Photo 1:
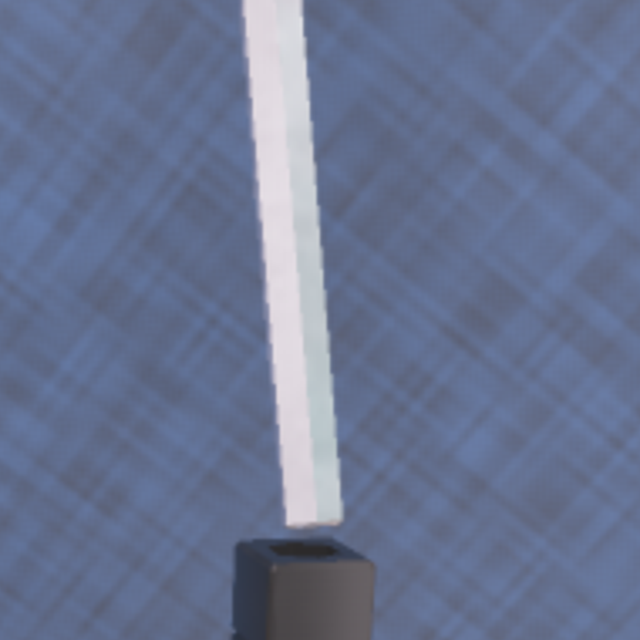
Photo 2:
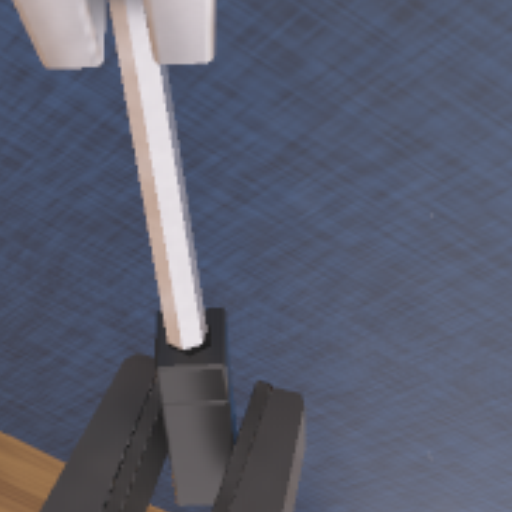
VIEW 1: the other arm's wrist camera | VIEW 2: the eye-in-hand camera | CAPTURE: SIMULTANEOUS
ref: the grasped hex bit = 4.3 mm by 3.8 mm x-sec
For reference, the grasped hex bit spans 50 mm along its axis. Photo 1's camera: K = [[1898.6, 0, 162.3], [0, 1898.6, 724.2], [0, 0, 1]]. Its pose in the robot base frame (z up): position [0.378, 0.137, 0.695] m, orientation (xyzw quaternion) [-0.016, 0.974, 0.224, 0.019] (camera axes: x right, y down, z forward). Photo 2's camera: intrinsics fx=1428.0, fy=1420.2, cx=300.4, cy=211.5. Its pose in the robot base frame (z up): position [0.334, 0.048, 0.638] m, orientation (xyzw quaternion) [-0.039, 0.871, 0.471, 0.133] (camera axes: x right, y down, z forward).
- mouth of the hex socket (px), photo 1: [304, 550]
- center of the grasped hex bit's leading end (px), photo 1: [312, 526]
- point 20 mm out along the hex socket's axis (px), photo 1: [320, 249]
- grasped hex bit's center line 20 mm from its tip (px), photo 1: [288, 225]
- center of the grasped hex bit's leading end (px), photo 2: [187, 338]
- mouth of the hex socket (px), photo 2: [190, 336]
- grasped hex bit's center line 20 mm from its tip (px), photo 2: [162, 181]
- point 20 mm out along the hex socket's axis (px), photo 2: [175, 213]
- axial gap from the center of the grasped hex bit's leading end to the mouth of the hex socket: 2.0 mm
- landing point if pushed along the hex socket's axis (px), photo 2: [189, 349]
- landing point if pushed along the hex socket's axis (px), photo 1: [311, 555]
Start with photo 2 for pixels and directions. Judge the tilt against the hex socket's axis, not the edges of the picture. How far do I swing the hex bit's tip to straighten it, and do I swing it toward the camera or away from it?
14°, away from the camera
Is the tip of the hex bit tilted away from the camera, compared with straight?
No
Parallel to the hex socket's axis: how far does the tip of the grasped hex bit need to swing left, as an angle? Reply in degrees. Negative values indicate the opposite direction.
1
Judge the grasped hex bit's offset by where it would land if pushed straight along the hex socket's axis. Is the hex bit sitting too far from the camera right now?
No
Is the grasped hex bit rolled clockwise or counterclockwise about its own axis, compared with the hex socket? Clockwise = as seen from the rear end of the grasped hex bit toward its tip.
clockwise
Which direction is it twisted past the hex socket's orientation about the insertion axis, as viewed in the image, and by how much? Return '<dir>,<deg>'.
clockwise,11
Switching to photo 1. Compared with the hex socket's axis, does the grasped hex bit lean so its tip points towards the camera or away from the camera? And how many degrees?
12° towards
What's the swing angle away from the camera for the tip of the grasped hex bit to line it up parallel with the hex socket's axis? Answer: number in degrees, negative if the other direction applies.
12
